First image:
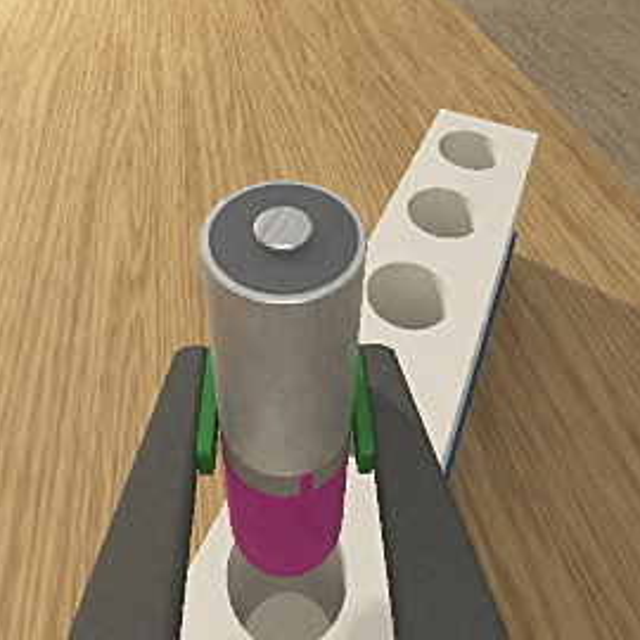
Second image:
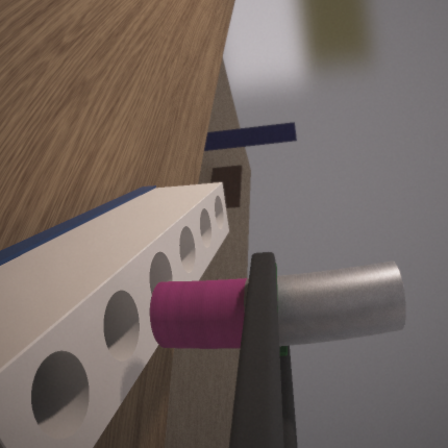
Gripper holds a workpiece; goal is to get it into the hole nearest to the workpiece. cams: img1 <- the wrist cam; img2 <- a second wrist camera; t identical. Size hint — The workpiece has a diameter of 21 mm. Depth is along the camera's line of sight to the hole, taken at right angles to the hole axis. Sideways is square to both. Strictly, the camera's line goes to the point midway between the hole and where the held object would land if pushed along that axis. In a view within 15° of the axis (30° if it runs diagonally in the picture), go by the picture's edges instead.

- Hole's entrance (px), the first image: [286, 571]
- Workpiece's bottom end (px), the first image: [286, 509]
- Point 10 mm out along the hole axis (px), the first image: [286, 548]
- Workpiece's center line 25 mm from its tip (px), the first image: [285, 433]
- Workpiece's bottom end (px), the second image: [163, 314]
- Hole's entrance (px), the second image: [122, 325]
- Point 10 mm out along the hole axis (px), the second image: [151, 327]
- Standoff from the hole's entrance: 13 mm
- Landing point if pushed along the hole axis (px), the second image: [126, 312]
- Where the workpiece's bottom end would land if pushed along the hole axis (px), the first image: [286, 540]
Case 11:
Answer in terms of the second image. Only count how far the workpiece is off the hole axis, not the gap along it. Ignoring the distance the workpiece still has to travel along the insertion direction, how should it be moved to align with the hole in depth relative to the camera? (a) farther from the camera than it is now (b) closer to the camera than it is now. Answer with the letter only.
b
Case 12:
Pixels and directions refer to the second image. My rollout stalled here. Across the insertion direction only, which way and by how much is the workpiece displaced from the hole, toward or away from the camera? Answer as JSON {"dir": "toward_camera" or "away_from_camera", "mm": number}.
{"dir": "away_from_camera", "mm": 3}
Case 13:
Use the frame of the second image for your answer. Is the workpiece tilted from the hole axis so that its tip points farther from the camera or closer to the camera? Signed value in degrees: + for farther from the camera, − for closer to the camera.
-1
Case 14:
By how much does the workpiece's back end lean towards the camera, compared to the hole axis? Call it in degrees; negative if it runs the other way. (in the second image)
-1
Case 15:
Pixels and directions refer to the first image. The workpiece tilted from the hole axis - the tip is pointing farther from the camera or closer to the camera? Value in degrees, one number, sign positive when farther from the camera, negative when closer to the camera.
-1
